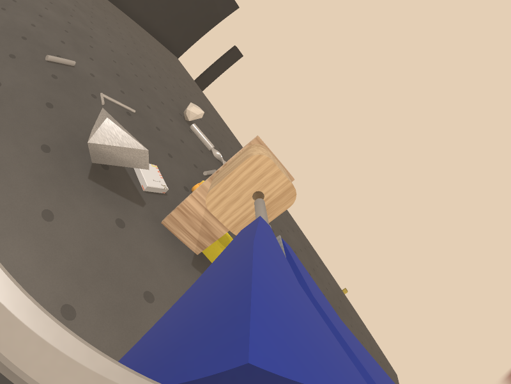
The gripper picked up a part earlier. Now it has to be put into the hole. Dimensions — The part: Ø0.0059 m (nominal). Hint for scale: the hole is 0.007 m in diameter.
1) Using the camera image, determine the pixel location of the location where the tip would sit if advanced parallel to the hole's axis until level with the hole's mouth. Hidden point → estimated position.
x=258, y=196
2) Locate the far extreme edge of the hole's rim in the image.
x=259, y=202
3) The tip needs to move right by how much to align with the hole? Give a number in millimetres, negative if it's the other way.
-0.2
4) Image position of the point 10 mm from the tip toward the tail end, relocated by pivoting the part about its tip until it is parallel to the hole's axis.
x=260, y=211
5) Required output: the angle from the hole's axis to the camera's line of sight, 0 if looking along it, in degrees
24 deg
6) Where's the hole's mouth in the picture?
x=258, y=196
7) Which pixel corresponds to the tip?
x=259, y=203
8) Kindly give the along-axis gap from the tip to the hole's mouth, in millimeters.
8.9 mm
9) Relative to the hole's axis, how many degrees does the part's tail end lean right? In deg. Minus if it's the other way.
0
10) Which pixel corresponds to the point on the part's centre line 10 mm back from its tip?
x=260, y=211
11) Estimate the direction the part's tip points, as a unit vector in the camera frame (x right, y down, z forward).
[-0.04, -0.38, 0.92]
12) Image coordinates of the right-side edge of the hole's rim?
x=264, y=195
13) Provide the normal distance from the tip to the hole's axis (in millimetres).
0.2 mm
